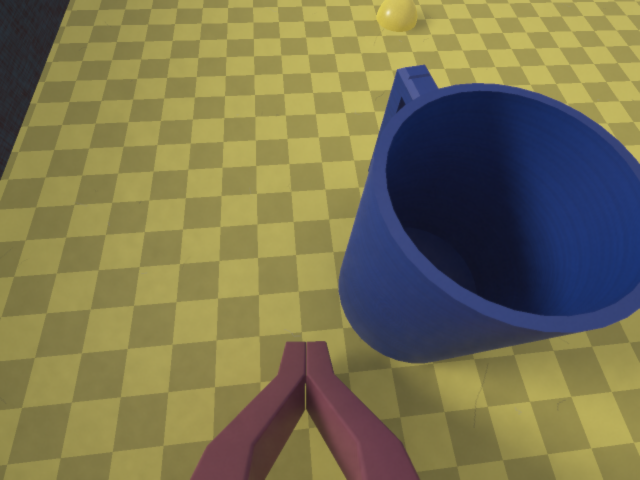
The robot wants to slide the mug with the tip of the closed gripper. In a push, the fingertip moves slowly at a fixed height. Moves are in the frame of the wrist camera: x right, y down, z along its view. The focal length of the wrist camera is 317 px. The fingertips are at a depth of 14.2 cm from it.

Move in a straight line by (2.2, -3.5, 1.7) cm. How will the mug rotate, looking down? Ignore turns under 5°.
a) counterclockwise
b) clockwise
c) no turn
b

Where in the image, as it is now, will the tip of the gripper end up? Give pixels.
(351, 276)

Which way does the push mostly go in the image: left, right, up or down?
up

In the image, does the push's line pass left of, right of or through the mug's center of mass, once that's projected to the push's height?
Left of it

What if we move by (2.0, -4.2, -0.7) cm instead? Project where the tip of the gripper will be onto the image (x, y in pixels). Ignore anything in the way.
(352, 266)

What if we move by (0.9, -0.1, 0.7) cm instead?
(326, 351)

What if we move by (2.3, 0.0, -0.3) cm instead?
(358, 361)
